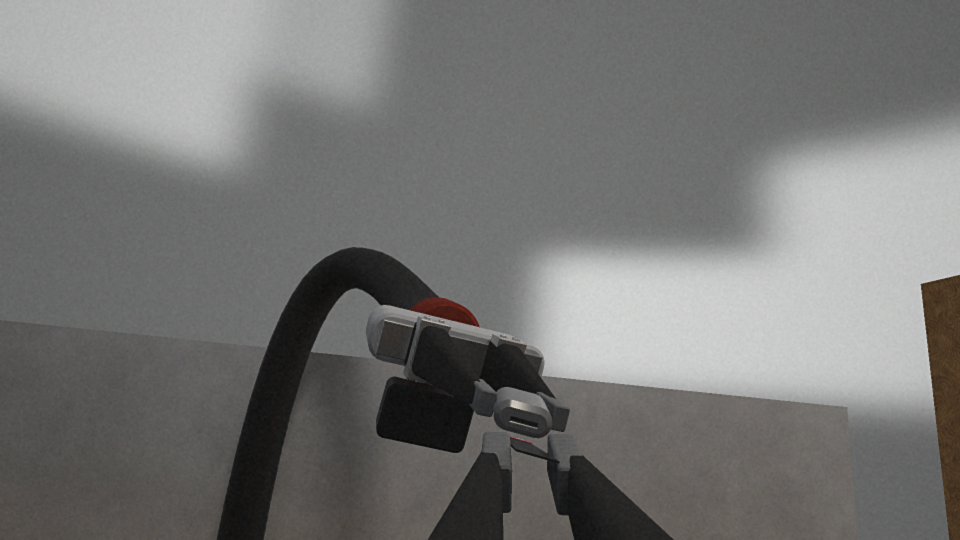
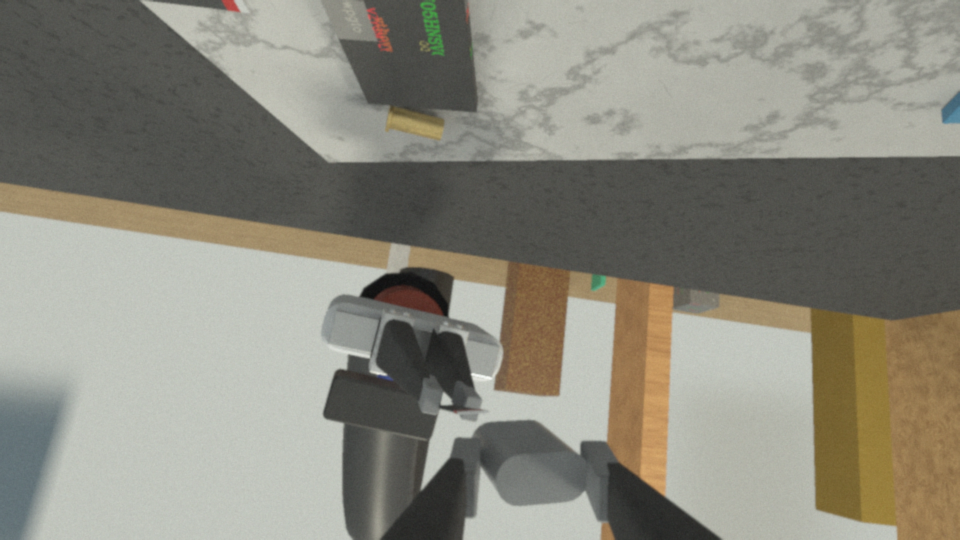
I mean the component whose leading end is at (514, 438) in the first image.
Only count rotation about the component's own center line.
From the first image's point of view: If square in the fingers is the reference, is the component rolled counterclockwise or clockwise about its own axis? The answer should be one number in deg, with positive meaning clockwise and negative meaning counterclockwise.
+14
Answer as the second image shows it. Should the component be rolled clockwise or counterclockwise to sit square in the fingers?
Clockwise
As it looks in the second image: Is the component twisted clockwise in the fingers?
No
